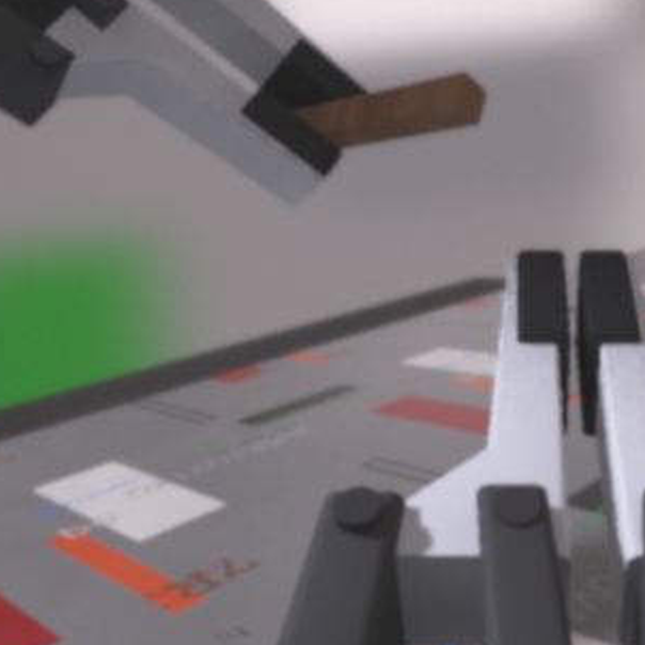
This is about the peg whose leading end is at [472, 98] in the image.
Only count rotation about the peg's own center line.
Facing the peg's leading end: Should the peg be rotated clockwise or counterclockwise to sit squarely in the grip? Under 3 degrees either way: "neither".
clockwise
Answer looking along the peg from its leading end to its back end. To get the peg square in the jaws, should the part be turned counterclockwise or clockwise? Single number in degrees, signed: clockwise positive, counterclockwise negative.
18
